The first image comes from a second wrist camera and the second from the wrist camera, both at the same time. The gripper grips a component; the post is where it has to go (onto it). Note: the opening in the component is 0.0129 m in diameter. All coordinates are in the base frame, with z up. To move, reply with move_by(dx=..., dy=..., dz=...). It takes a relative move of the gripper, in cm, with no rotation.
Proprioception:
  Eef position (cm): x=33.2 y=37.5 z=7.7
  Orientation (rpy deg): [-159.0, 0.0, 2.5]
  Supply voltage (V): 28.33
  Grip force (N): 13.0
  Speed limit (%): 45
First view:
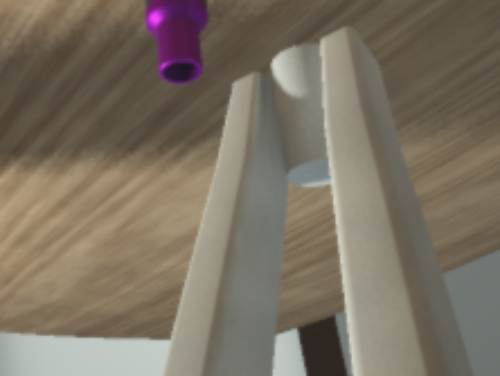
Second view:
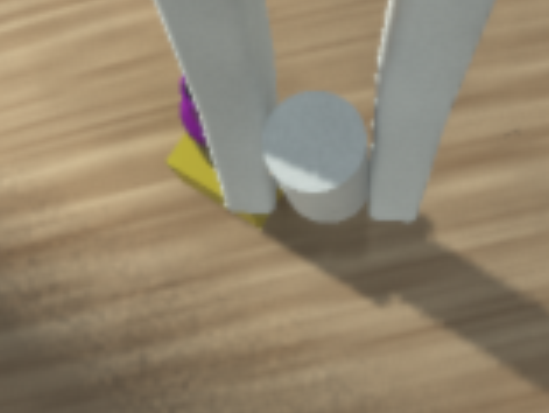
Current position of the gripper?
x=33.2 y=37.5 z=7.7
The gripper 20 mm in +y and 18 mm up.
move_by(dx=0.0, dy=2.0, dz=1.8)
